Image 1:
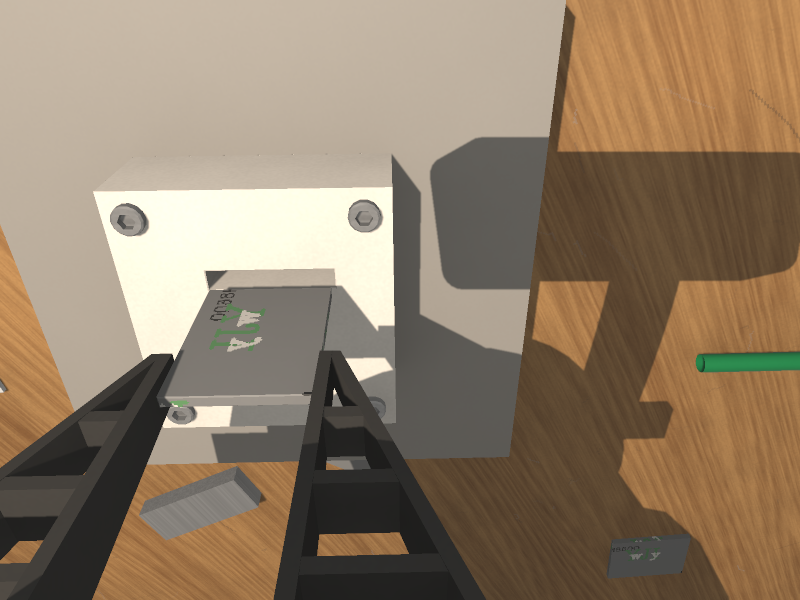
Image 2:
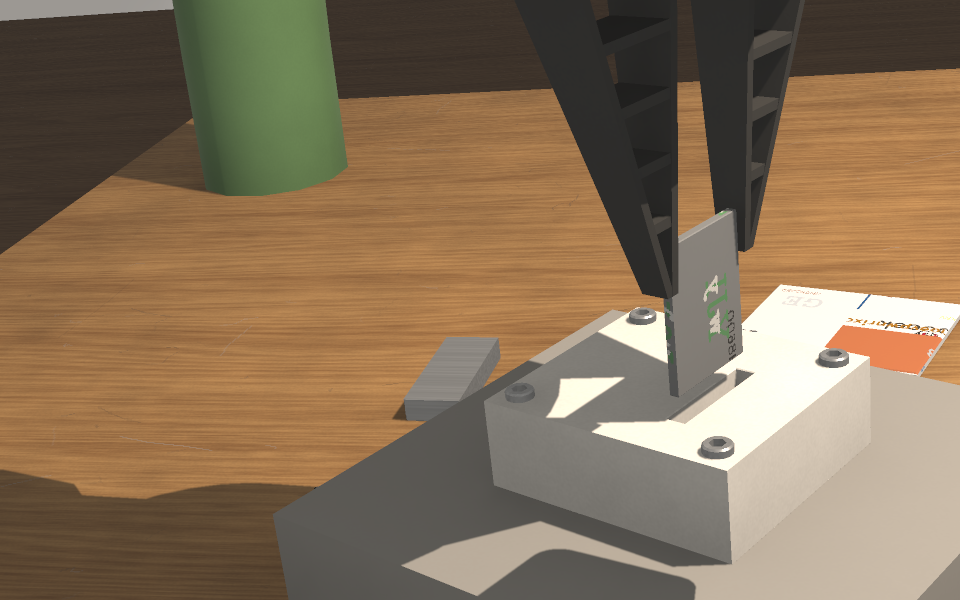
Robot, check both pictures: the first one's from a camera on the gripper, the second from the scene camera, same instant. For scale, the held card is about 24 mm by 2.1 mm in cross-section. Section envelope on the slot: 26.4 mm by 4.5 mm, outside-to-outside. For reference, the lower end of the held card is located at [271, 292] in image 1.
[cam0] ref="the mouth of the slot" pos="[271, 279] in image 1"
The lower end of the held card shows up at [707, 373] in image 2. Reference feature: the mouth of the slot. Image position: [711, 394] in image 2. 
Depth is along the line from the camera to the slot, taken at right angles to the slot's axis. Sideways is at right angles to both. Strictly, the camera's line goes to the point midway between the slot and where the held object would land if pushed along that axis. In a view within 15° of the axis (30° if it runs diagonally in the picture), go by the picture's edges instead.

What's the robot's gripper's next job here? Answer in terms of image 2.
It's lined up and straight, so guide it straight in.
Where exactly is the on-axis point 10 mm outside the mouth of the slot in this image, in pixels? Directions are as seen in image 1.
[262, 305]
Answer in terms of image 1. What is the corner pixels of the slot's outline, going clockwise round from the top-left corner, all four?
[204, 271], [334, 269], [335, 288], [208, 290]
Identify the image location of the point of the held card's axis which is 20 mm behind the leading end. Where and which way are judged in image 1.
[251, 353]
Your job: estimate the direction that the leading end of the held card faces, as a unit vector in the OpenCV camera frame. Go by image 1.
[-0.02, -0.53, 0.85]
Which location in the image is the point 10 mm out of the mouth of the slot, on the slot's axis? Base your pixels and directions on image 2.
[708, 350]
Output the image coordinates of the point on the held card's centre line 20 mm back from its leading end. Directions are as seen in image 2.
[702, 283]
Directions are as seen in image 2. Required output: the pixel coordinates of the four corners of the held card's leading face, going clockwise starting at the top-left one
[670, 395], [734, 350], [743, 352], [678, 398]
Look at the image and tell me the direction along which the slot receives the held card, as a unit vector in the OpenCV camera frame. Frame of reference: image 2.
[0.11, 0.92, 0.38]
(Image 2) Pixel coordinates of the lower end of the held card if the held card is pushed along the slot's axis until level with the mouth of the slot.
[708, 396]
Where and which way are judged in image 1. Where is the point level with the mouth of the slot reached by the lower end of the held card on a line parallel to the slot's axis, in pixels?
[275, 280]
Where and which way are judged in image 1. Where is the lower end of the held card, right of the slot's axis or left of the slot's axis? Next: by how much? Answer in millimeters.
0.8 mm right
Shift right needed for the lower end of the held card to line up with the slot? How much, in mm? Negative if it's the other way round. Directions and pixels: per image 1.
-0.8
